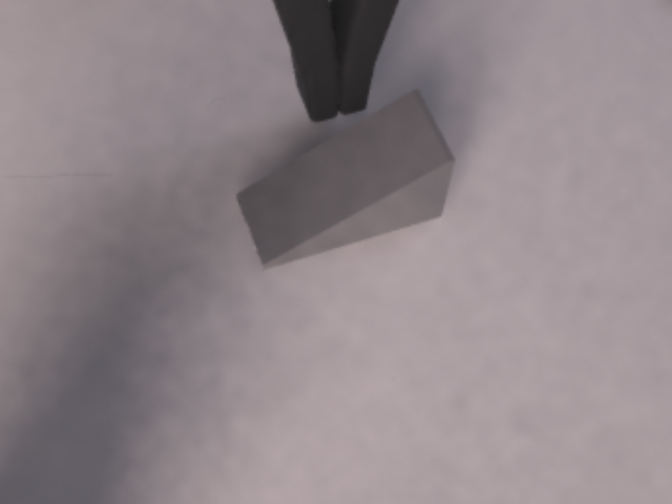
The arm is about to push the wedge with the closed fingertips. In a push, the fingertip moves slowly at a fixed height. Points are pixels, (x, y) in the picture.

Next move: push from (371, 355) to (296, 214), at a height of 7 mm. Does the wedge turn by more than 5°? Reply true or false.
true
